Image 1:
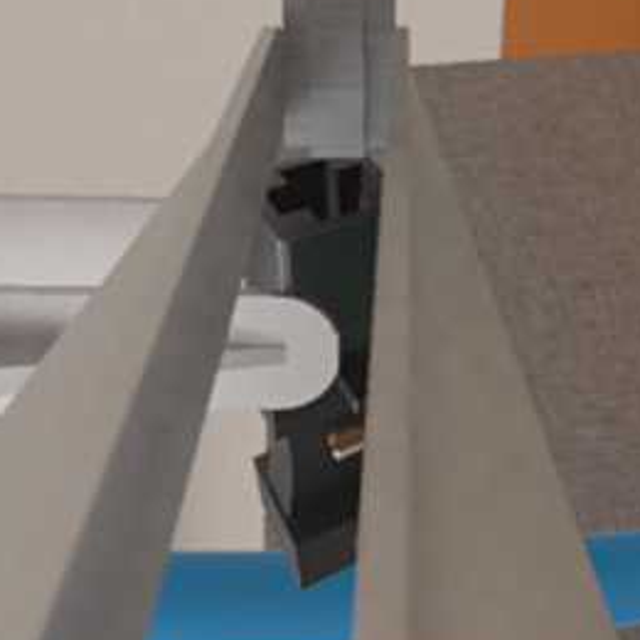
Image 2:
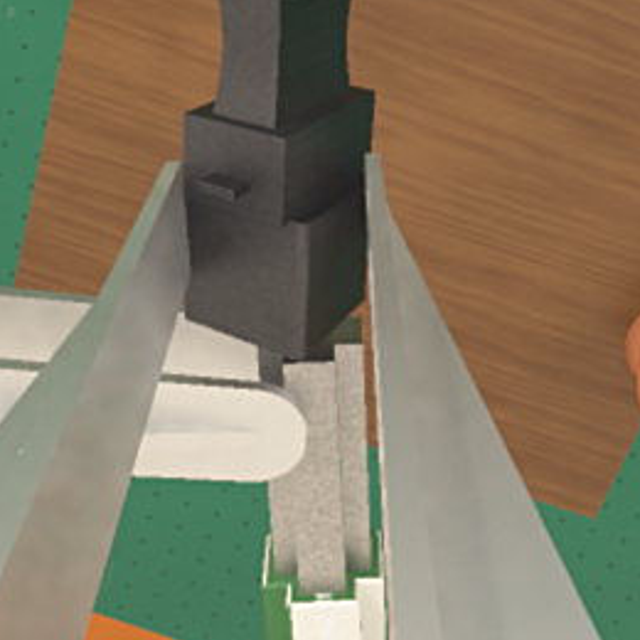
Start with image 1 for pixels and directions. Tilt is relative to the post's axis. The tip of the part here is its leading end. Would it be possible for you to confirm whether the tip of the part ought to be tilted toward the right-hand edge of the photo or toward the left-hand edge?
It ought to be tilted toward the right-hand edge.
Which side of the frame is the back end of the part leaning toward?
Right
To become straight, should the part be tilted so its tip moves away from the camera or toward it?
It should be tilted so its tip moves away from the camera.
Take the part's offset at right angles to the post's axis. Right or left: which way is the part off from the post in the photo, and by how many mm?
Left, 3.5 mm
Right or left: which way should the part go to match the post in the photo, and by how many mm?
Right, 3.5 mm
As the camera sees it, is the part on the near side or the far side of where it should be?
the near side
